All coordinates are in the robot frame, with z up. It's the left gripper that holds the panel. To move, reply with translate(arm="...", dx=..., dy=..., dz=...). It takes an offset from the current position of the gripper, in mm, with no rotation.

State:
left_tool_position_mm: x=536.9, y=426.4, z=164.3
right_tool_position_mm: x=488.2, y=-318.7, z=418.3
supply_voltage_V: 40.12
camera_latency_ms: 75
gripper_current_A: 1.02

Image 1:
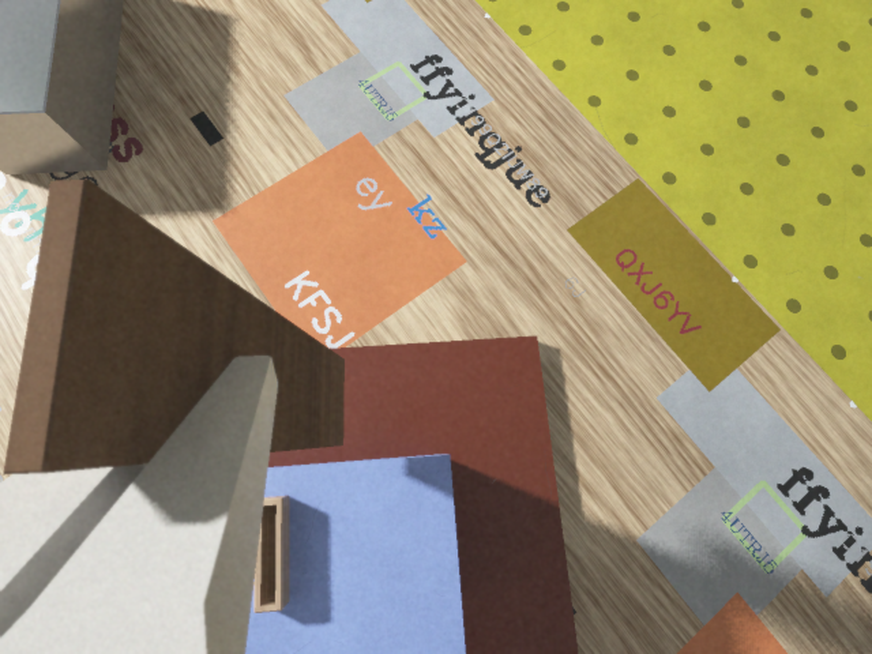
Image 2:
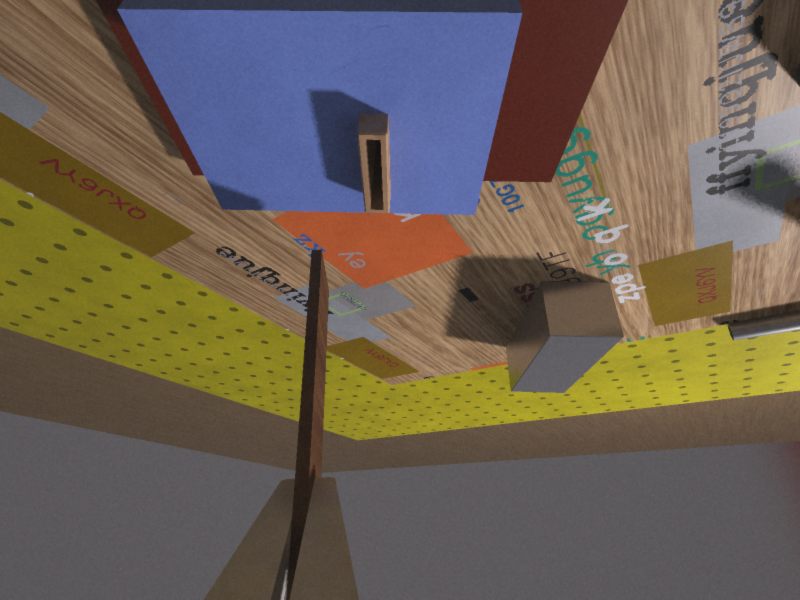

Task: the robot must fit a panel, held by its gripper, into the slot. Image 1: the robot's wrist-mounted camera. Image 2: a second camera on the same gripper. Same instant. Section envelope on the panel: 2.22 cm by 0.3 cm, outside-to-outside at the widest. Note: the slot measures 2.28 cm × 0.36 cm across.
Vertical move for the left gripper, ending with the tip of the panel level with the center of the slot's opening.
translate(arm="left", dx=0.0, dy=0.0, dz=-4.2)
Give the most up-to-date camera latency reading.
75 ms
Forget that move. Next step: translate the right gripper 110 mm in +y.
translate(arm="right", dx=0.0, dy=110.0, dz=0.0)
